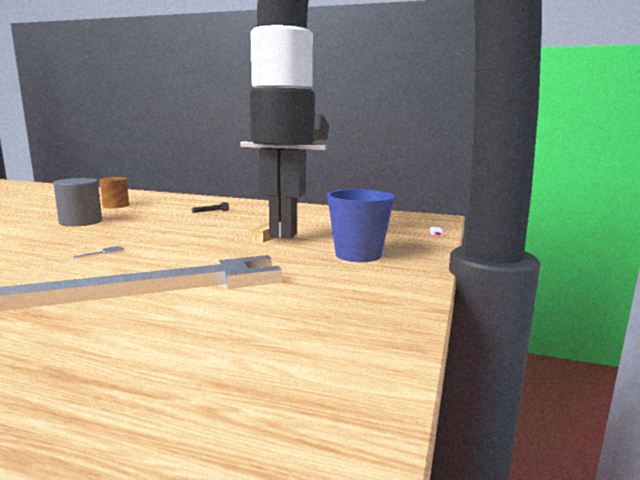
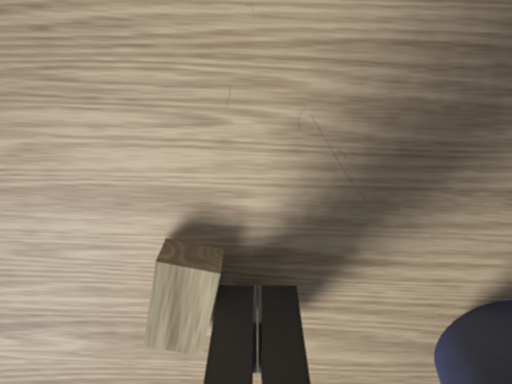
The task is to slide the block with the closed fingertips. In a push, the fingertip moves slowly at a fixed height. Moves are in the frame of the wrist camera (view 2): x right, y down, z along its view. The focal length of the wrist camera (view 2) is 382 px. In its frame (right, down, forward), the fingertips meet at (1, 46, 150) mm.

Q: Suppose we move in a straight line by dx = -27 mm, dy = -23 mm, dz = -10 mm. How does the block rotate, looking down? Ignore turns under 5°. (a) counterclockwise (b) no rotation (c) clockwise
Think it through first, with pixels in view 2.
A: The push goes from (257, 309) to (183, 255).
In view 2, it goes mostly left.
The center of mass is at (183, 297).
The push's line passes above the center of mass.
Pushing left, above the center of mass, turns it counterclockwise.
Answer: a

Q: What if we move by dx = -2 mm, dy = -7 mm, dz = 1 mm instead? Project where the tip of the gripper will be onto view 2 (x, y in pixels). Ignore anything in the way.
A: (252, 289)
